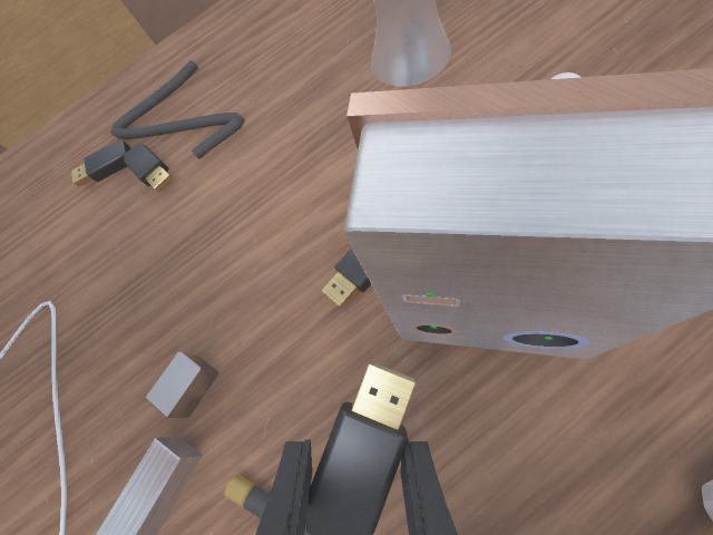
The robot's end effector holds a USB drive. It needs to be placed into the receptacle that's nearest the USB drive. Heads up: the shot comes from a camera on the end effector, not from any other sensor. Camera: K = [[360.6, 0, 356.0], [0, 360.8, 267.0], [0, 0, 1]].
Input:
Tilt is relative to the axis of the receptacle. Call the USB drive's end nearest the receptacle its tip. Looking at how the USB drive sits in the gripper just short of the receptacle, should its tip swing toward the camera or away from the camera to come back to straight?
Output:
Its tip should swing 14° away from the camera.
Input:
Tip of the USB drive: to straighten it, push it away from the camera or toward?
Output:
Away
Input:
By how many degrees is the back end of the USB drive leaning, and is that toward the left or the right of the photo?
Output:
15°, toward the left.
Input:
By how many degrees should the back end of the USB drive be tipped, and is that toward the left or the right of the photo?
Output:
15°, toward the right.
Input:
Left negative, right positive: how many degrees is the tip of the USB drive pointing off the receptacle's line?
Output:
15°
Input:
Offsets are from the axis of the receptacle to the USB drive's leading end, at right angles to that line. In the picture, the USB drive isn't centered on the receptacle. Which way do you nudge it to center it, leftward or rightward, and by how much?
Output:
Rightward, 7.9 mm
